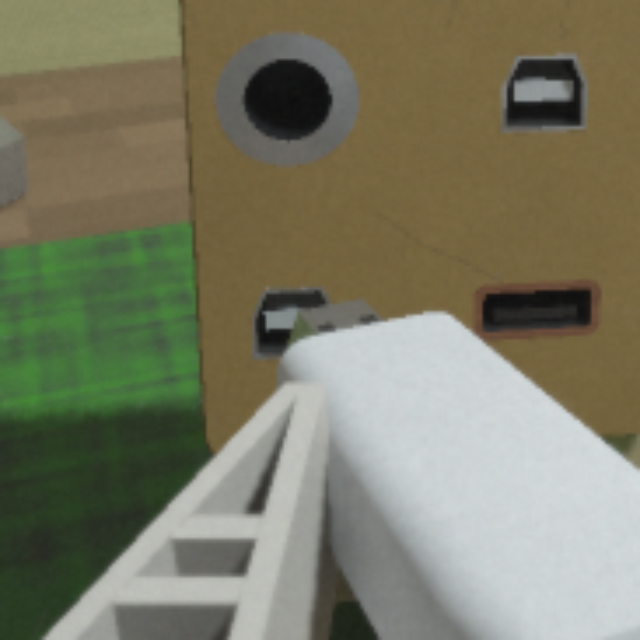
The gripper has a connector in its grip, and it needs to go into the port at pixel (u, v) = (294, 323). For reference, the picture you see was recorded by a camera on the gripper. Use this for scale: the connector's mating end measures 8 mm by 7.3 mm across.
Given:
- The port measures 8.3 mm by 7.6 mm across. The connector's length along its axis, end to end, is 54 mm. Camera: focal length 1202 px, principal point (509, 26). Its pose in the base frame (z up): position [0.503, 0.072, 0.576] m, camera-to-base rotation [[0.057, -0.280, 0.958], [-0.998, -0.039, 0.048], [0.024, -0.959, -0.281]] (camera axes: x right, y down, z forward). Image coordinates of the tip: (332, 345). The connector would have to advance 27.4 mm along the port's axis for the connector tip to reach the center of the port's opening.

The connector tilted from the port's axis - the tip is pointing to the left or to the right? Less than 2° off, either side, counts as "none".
Left

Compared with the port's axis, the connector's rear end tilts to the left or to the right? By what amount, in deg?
14° right

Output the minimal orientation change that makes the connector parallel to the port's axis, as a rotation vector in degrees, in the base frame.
[2, -11, -15]

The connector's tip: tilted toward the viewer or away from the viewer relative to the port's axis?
Away

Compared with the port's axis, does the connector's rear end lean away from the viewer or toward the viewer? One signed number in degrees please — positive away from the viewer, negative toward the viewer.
-12

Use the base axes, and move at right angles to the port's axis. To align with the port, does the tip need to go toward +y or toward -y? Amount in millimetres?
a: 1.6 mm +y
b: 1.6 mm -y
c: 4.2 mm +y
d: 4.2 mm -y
c

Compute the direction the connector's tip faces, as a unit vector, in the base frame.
[0.87, 0.44, -0.20]

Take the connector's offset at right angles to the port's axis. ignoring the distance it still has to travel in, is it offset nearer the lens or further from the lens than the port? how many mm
nearer the lens, 13.6 mm

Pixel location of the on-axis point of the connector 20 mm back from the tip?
(407, 434)

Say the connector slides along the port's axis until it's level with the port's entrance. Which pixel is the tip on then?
(331, 209)

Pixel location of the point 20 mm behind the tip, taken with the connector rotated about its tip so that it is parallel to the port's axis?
(334, 498)
